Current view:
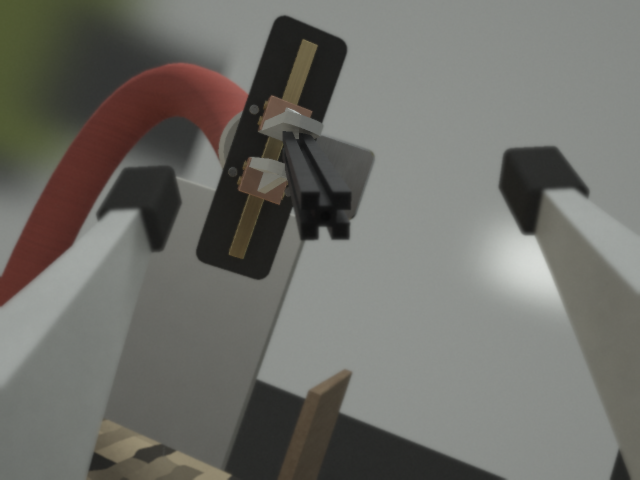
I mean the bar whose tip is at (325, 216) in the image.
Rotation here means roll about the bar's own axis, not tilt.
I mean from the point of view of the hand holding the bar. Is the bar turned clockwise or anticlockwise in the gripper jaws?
Clockwise
